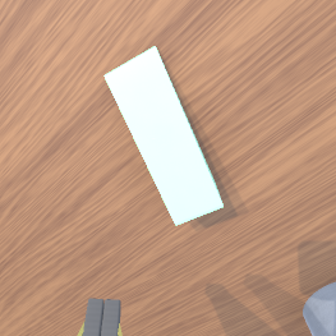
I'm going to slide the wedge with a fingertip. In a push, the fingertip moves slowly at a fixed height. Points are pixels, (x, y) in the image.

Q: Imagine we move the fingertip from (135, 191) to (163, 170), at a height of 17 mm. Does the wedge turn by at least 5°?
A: No.
